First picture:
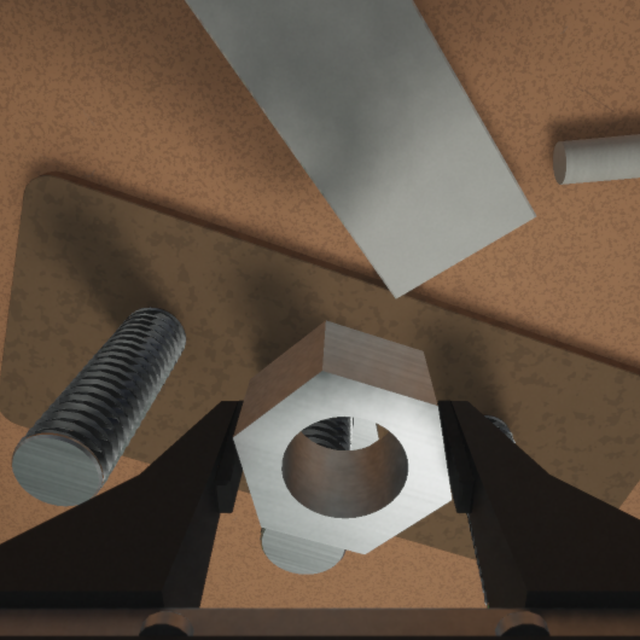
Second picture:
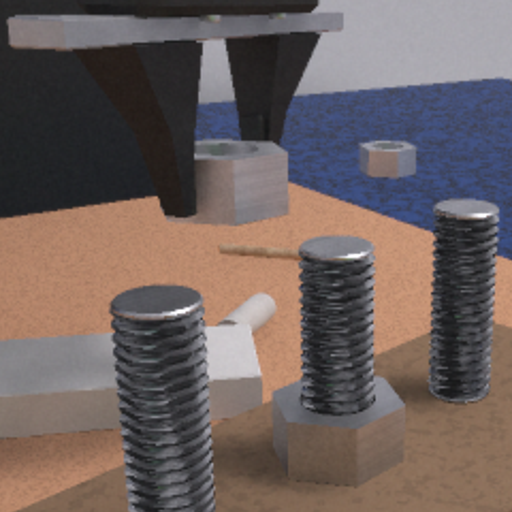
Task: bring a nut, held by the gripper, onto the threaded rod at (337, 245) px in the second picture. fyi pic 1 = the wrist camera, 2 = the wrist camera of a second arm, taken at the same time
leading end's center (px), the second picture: (223,211)

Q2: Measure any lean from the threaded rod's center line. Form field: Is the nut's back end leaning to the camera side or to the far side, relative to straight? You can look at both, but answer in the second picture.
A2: The back end leans 2° to the far side.

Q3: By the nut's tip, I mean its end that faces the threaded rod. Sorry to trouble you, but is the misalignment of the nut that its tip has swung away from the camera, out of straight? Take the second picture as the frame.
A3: No
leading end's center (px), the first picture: (345,406)
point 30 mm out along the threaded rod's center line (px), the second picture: (336,127)
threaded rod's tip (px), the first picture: (303,544)

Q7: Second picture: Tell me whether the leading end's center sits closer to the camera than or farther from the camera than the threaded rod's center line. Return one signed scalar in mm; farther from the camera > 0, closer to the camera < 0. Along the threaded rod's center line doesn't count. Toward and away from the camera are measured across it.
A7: 26

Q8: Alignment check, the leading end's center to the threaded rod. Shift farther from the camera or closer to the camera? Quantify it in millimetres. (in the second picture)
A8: closer, 26 mm
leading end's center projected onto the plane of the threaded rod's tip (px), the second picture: (224,219)
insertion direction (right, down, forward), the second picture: [-0.03, 0.94, 0.34]
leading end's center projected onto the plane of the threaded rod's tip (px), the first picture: (345,399)

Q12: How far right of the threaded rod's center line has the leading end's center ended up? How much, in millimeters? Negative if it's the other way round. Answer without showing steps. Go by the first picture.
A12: 6

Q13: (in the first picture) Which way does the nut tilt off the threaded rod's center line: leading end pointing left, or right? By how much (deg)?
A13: left, 2°

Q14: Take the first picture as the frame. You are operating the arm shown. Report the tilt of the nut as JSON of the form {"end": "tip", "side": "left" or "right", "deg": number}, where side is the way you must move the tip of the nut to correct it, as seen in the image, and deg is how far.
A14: {"end": "tip", "side": "right", "deg": 2}
